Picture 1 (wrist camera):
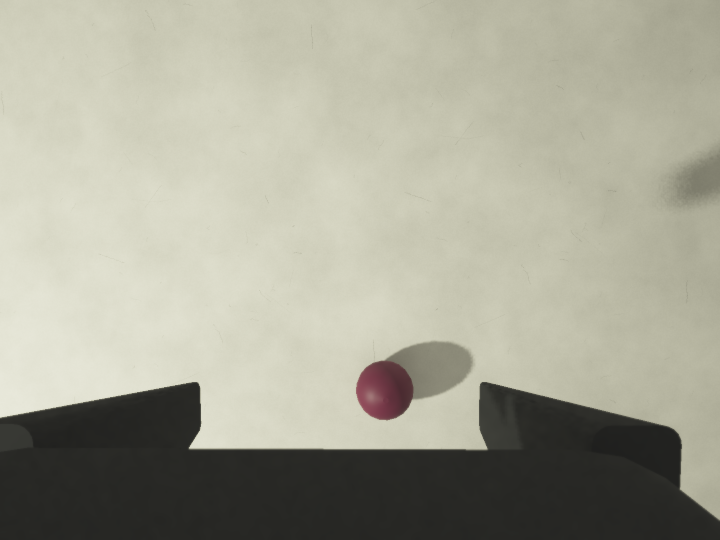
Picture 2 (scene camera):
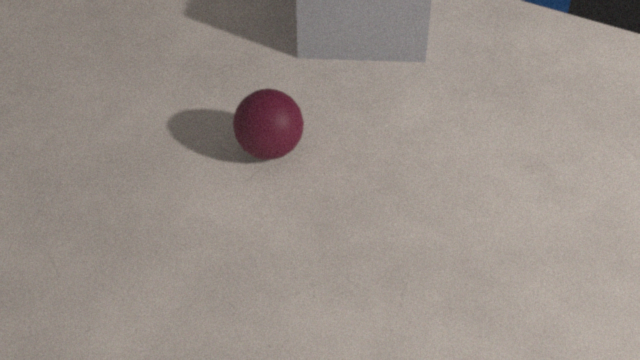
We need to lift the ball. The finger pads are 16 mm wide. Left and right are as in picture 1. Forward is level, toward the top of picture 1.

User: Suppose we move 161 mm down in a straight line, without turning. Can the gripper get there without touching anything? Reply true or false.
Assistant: false
